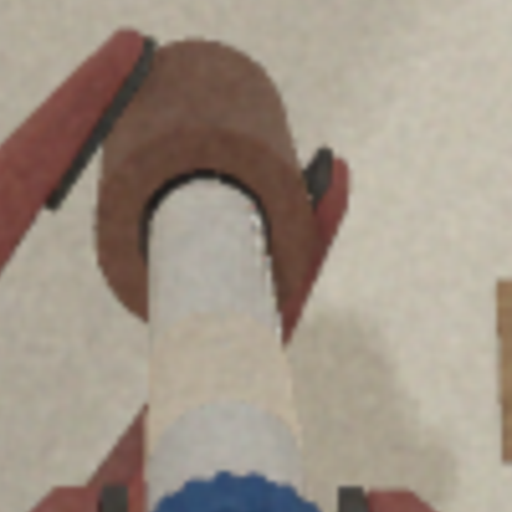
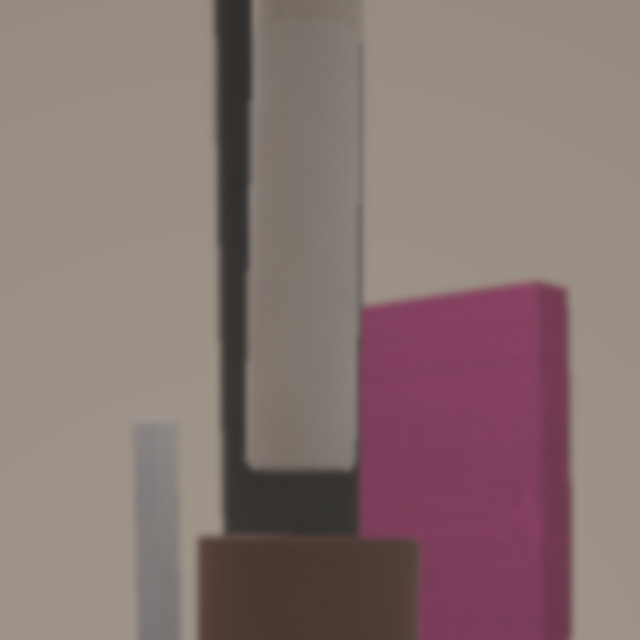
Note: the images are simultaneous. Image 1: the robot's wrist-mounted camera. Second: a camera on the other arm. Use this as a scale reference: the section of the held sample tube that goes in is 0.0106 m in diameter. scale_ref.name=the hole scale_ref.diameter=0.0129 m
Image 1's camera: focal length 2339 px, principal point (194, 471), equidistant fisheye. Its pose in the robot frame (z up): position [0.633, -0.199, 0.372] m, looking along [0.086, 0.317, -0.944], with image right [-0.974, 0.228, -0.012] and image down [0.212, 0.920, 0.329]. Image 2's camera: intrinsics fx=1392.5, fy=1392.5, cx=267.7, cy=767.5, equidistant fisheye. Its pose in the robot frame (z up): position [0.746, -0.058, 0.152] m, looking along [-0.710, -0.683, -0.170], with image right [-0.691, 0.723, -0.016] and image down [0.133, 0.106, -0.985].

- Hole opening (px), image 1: (204, 234)
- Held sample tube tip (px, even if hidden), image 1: (206, 233)
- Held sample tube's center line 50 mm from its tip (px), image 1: (220, 401)
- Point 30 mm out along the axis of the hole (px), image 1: (211, 321)
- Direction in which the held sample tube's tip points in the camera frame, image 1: [-0.02, -0.34, 0.94]
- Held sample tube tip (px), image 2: (300, 469)
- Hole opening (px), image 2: (309, 536)
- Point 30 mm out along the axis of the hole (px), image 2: (313, 229)
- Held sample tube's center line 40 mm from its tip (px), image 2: (306, 75)
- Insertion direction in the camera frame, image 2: [-0.02, 0.99, 0.17]
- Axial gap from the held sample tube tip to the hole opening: 6.5 mm
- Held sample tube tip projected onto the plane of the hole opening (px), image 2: (299, 535)
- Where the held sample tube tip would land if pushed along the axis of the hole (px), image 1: (204, 217)
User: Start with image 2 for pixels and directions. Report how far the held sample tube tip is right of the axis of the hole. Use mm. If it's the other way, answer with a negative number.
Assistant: -0.9
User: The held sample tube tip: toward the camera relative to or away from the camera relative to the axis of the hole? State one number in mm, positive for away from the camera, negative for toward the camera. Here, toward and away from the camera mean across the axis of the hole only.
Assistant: 1.5
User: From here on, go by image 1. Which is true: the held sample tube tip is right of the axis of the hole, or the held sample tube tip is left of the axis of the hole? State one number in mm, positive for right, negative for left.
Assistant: 0.1
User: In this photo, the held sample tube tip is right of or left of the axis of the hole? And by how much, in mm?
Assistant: Right, 0.1 mm
